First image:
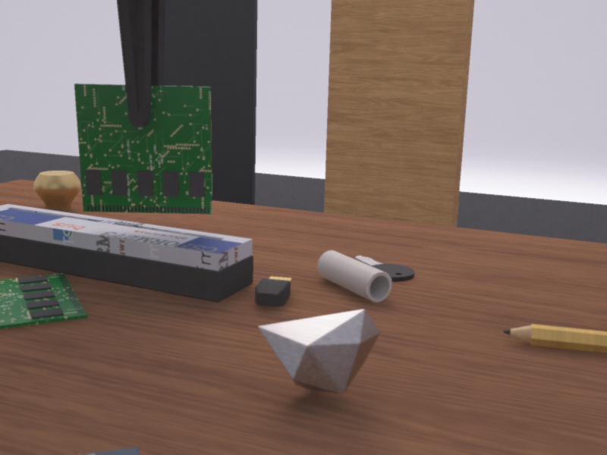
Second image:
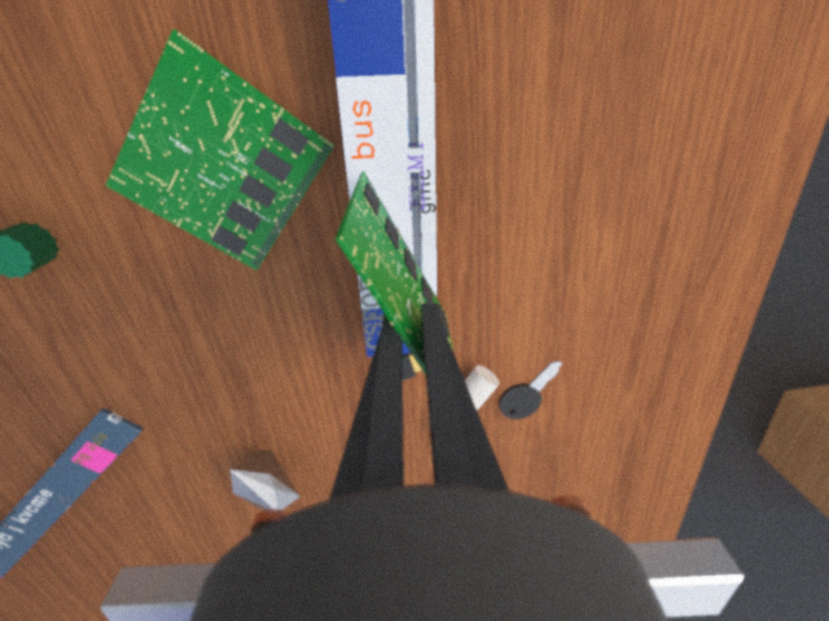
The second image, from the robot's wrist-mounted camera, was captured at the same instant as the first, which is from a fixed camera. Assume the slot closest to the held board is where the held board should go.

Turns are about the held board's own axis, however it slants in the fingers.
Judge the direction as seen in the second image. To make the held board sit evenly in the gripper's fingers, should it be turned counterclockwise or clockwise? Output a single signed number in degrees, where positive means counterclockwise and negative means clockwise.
-26

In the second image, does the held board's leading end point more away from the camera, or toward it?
away
